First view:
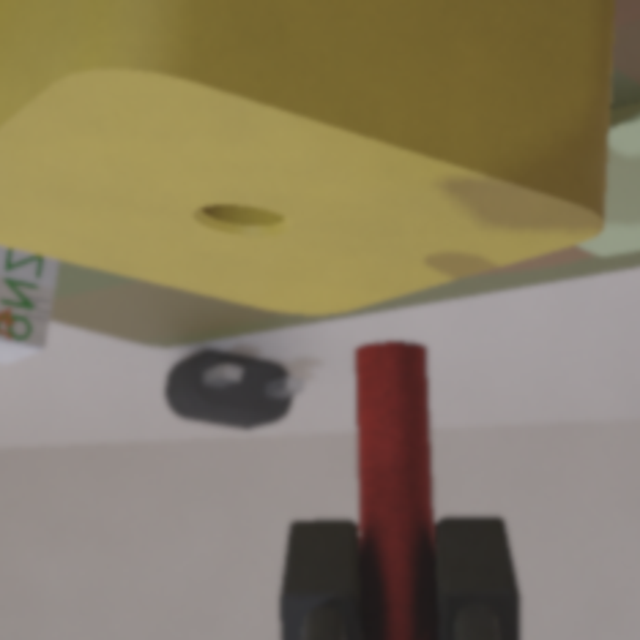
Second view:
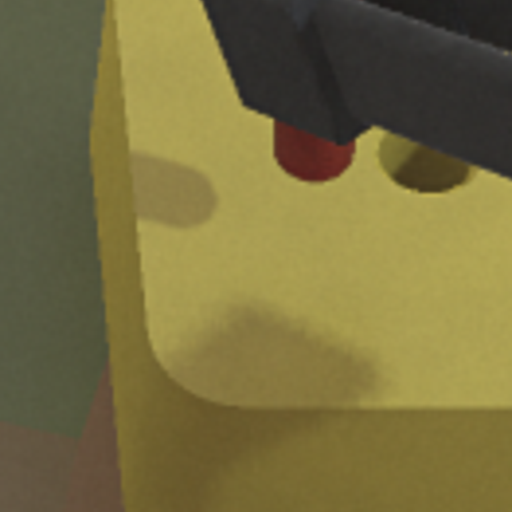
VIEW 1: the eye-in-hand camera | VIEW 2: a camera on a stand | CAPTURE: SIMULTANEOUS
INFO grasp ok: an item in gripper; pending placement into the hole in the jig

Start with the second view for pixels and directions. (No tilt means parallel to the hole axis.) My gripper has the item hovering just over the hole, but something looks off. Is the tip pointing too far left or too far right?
Too far right.

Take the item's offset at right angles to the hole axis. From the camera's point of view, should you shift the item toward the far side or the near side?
The far side

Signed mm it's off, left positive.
13.6 mm

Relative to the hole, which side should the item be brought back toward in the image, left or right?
Right

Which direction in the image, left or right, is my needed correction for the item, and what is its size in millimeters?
Right, 13.6 mm

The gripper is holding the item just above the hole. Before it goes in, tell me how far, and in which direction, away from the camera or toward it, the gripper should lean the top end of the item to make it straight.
5 degrees, away from the camera
